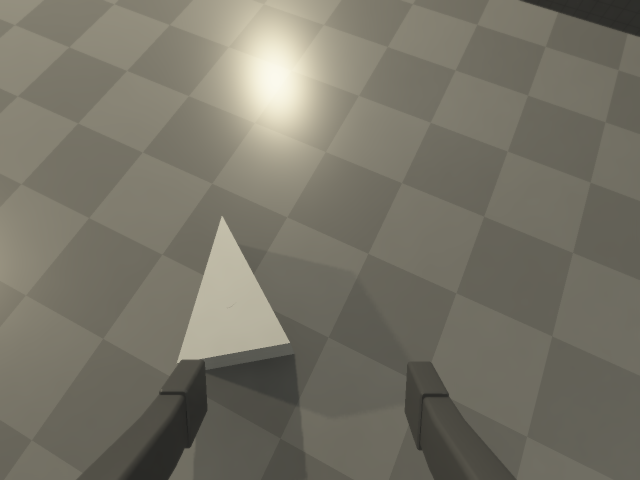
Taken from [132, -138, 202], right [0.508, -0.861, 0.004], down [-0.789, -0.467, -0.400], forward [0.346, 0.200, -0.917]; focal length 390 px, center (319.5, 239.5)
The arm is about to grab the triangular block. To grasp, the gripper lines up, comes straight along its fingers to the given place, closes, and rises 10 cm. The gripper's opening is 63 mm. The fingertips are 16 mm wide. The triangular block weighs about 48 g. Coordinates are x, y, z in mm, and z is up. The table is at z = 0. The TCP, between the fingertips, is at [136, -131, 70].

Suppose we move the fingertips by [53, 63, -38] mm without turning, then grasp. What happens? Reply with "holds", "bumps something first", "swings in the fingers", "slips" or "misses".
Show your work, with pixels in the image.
Open fingertips: [188, 220] and [318, 221]
Their height above the table: 32 mm
Way in: clear.
The fingers overlap it by 8 mm from their tips.
Width at the pads: 9 mm
Once gripped, the pads press on it about 25° from head-on.
Weight: about 48 g
Center of mass: [237, 311]
The pads can hold that.
Answer: holds

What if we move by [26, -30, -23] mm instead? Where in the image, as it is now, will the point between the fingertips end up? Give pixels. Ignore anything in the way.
[412, 369]

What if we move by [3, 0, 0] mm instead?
[310, 378]

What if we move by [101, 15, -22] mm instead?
[393, 172]

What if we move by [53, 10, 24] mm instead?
[366, 209]
